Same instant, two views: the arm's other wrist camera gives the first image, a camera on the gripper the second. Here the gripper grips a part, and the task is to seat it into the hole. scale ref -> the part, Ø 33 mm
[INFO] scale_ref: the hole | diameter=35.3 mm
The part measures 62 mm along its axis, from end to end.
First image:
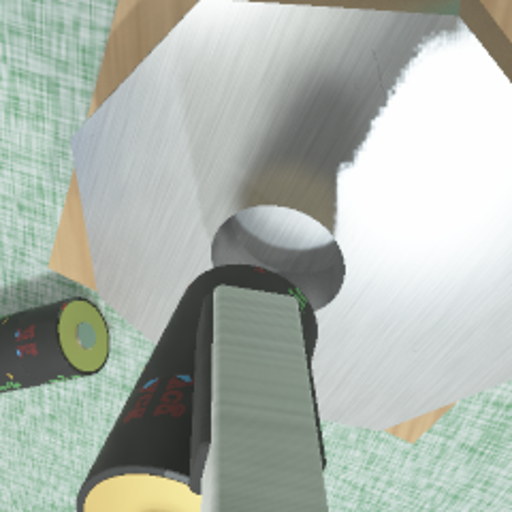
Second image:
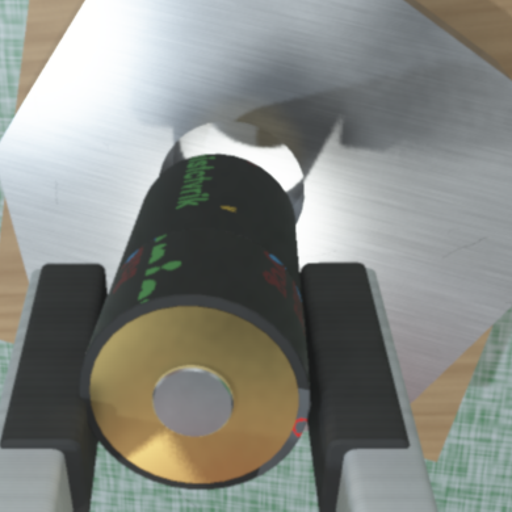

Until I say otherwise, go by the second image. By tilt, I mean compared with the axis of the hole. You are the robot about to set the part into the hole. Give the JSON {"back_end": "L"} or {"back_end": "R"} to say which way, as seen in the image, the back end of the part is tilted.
{"back_end": "R"}
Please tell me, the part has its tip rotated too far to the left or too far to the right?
Too far to the left.
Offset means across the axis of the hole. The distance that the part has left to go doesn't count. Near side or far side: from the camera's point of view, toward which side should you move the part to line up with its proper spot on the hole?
Far side
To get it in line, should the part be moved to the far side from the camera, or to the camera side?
To the far side from the camera, 1.6 mm.
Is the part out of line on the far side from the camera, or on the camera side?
On the camera side, 1.6 mm.
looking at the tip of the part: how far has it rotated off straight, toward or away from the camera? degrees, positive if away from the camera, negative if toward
+2°
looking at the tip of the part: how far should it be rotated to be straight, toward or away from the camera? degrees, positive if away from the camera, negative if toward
-2°
